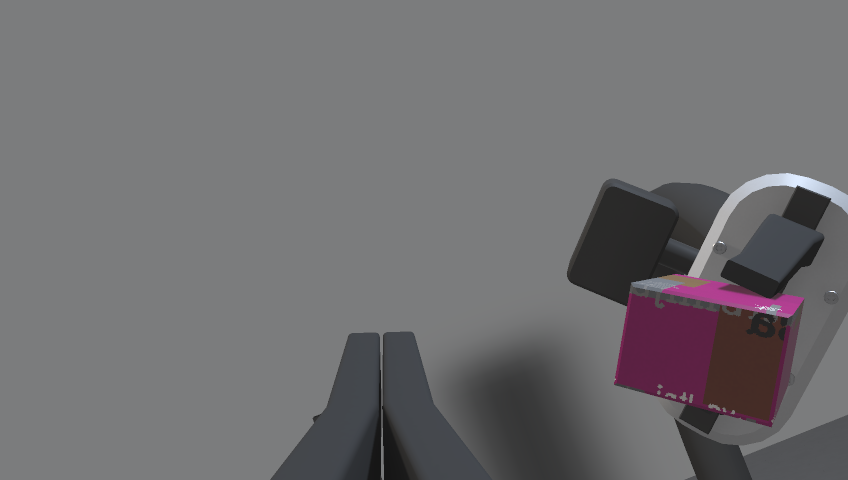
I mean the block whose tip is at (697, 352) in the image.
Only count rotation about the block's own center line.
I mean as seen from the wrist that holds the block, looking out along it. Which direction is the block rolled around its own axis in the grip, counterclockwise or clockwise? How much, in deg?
15° clockwise
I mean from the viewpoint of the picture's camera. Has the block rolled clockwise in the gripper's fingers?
No
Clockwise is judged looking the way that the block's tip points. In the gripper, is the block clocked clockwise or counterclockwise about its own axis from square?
Clockwise
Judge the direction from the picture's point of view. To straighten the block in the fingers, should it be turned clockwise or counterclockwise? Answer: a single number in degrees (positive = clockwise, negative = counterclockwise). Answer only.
15
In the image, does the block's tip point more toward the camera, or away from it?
Toward
